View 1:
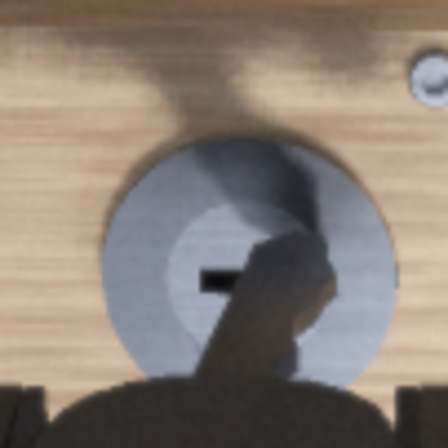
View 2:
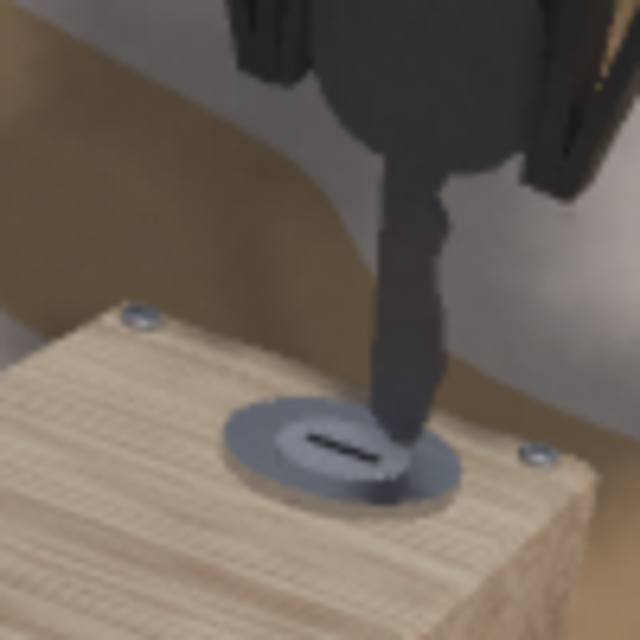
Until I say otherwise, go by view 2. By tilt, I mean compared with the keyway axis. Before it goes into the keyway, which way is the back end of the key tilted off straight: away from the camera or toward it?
The back end is tilted 2° toward the camera.
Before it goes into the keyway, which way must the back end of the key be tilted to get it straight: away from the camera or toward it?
The back end must be tilted 2° away from the camera.
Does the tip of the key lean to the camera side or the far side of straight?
It leans to the far side, by 2°.
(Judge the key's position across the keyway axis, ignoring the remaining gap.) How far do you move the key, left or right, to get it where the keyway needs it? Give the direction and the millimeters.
6.4 mm left
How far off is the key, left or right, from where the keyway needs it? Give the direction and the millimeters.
6.4 mm right
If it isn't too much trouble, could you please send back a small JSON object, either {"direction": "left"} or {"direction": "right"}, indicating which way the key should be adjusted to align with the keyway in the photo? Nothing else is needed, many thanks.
{"direction": "left"}
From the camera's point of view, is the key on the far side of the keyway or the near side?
The far side
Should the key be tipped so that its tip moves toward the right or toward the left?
Its tip should move toward the left.
